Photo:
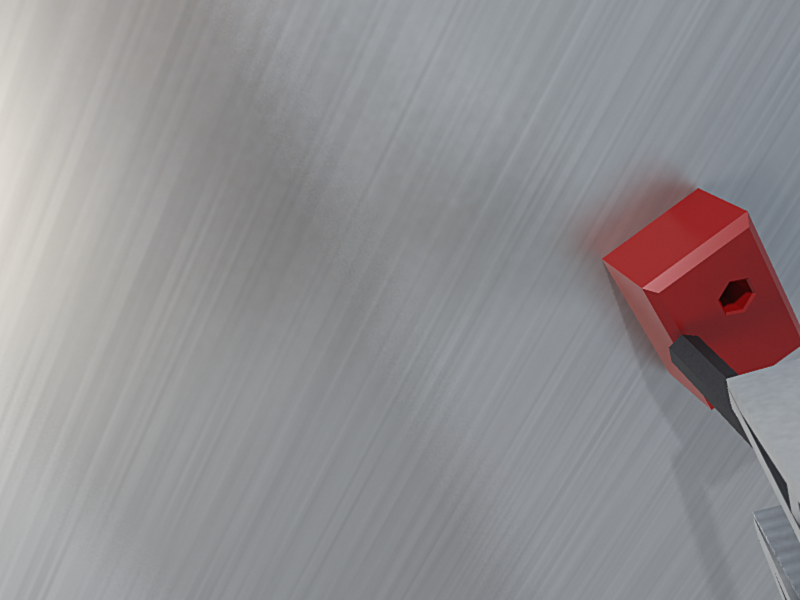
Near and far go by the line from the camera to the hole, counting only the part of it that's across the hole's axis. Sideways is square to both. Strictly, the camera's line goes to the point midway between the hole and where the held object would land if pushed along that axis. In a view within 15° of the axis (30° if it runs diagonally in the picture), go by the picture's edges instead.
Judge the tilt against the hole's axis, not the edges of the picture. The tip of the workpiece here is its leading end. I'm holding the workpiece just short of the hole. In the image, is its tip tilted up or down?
Up

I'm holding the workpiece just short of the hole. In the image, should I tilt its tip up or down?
Down

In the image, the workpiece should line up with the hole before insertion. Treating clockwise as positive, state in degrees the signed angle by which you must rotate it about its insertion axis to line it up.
-14.4°

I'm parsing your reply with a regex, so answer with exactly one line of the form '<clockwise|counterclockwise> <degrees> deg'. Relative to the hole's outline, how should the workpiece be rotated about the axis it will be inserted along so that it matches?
counterclockwise 14.4 deg

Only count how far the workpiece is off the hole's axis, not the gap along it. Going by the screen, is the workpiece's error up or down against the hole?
The error is down on the screen.

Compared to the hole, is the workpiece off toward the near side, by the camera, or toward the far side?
Toward the near side, 4.2 mm.

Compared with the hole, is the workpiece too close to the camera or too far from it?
Too close

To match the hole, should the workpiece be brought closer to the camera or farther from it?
Farther
